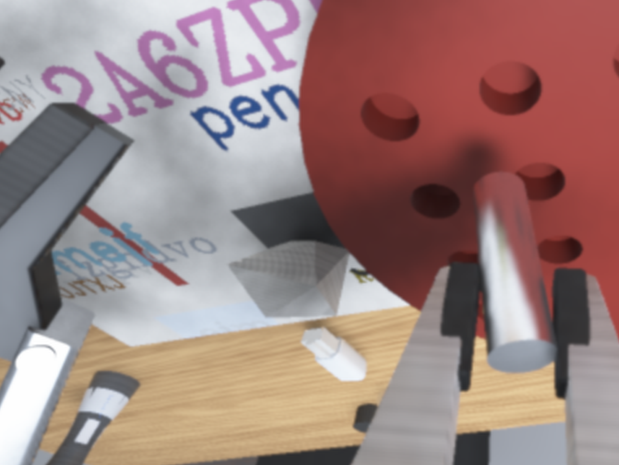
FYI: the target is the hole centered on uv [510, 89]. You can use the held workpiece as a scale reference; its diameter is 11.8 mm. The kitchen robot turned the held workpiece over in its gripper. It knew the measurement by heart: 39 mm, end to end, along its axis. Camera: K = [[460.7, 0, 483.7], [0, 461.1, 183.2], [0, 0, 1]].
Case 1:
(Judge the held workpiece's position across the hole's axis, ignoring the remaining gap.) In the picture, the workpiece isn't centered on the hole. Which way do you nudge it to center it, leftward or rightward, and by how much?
Rightward, 2 mm

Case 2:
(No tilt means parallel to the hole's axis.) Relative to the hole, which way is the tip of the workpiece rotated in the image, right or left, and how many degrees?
Left, 7 degrees

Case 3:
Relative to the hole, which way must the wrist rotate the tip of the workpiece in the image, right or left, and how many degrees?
Right, 7 degrees

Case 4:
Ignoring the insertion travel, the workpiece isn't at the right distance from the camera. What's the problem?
It's too far from the camera.
